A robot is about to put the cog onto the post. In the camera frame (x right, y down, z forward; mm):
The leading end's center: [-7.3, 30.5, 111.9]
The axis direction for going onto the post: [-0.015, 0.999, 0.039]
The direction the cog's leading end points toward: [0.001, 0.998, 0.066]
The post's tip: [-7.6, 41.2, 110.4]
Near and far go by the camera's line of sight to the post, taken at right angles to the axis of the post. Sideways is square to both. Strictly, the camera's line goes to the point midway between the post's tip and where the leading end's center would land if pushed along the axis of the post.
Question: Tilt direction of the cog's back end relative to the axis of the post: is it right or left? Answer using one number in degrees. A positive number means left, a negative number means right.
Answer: 1
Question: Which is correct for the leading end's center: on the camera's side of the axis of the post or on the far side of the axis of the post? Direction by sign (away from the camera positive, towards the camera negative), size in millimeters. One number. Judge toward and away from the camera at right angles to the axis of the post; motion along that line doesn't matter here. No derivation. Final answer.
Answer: 1.8
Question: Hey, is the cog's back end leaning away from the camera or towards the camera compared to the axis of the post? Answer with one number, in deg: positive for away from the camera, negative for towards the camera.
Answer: -1
